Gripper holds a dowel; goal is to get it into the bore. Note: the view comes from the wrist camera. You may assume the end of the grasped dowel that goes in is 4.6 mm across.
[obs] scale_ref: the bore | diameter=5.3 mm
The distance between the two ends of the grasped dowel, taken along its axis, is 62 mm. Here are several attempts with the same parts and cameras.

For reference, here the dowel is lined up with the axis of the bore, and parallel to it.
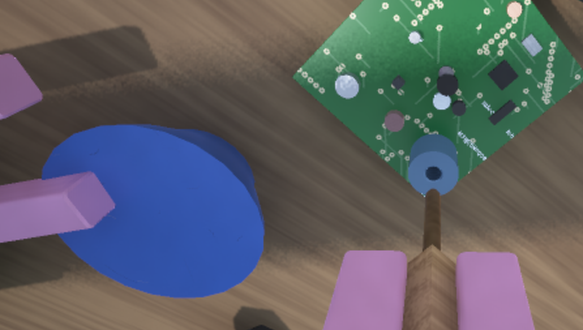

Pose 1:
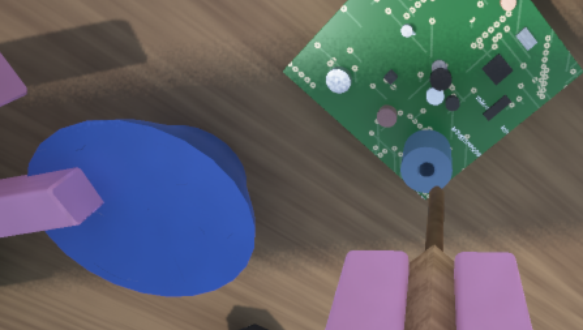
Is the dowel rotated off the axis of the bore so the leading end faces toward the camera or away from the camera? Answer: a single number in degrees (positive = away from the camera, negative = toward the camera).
-1

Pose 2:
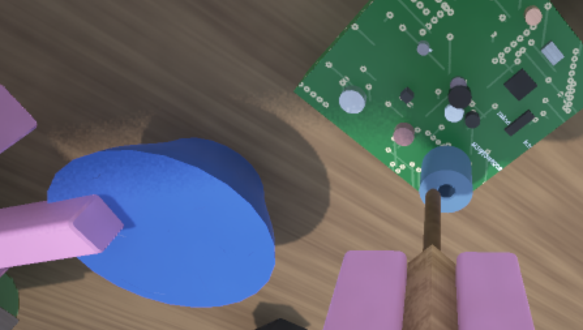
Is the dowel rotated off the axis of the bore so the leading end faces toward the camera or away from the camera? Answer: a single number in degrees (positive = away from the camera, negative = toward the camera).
6

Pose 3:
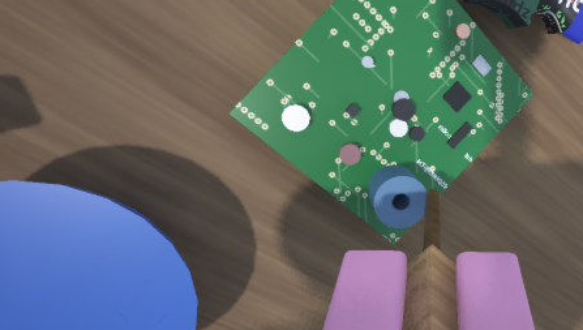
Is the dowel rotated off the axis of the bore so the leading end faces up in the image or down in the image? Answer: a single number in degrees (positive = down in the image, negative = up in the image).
-13

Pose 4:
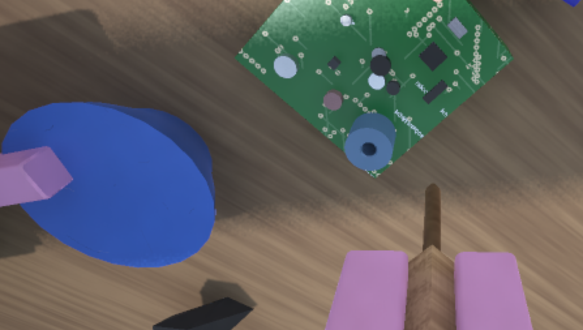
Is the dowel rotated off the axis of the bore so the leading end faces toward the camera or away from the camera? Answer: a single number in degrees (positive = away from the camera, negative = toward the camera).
-1

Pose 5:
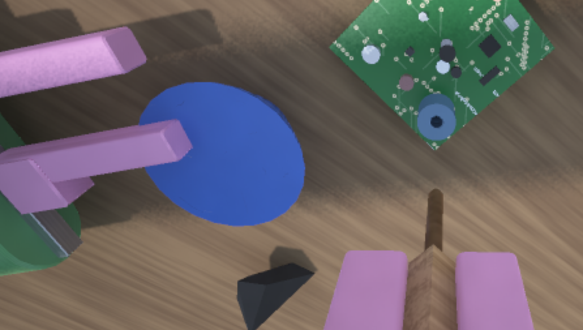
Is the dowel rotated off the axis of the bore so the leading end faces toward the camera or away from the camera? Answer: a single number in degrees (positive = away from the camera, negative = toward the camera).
0

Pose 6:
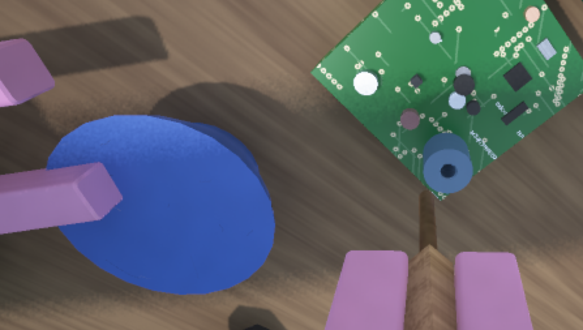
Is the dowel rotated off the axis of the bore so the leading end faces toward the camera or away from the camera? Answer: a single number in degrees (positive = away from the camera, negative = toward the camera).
0

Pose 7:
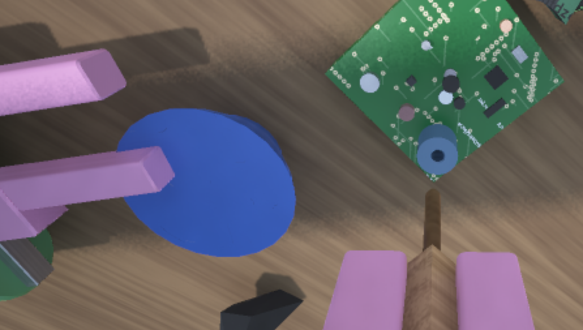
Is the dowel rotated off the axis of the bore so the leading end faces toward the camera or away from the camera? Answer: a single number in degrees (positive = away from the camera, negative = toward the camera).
0
